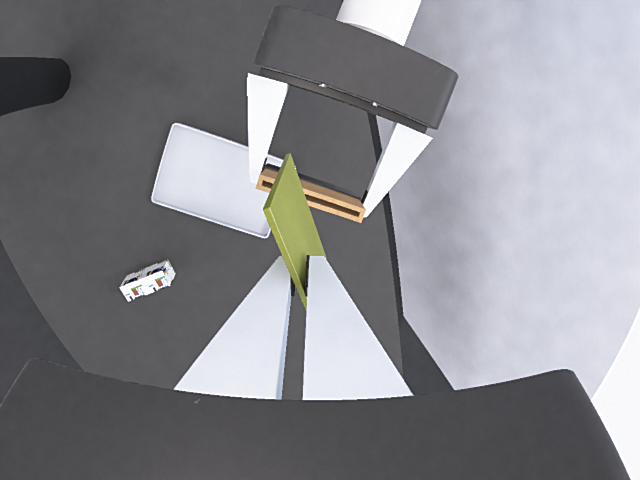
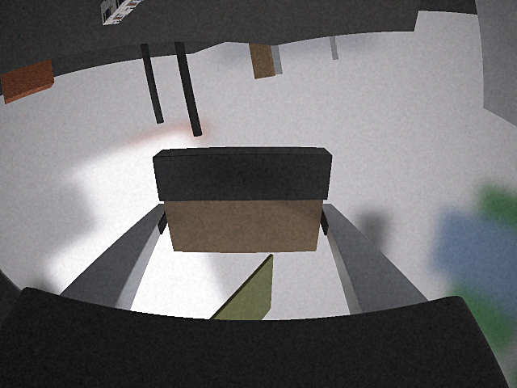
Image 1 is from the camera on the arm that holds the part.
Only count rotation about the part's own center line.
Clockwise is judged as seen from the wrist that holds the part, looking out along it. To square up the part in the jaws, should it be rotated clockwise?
Yes
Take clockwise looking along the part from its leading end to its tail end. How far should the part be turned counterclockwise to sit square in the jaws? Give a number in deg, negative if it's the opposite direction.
17
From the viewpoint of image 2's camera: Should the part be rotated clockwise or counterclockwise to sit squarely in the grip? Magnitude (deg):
Counterclockwise, 17 degrees
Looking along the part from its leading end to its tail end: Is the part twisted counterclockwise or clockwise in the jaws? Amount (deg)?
Clockwise, 17 degrees
